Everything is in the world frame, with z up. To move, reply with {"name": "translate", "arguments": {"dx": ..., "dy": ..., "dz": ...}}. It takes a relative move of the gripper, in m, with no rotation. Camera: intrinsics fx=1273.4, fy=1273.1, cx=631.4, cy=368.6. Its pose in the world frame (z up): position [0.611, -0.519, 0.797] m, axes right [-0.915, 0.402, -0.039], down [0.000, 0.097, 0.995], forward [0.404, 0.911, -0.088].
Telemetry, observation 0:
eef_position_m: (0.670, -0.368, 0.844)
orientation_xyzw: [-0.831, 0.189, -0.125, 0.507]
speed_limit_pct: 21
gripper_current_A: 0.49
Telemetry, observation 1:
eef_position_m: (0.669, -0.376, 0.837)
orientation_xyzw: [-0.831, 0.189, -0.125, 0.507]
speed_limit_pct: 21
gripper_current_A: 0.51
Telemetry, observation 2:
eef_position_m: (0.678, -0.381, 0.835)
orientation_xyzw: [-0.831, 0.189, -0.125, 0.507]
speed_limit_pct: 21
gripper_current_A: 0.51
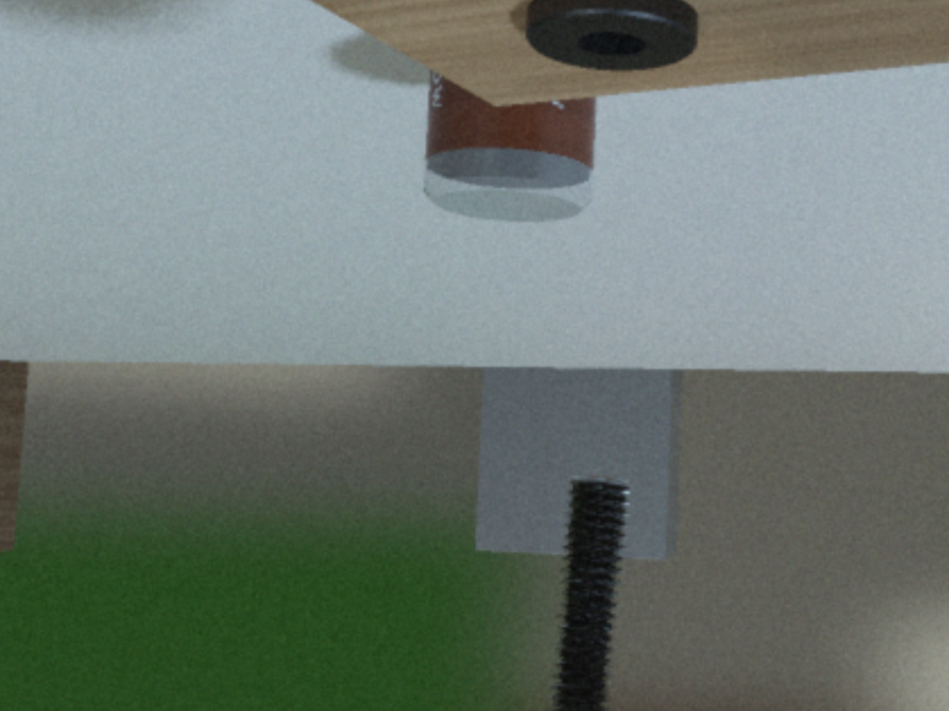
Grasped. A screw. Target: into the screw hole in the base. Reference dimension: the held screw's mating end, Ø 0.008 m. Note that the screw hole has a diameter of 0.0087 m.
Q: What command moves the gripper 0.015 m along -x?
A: {"name": "translate", "arguments": {"dx": -0.015, "dy": 0.000, "dz": 0.000}}

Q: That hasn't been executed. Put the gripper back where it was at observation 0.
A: {"name": "translate", "arguments": {"dx": -0.008, "dy": 0.013, "dz": 0.009}}
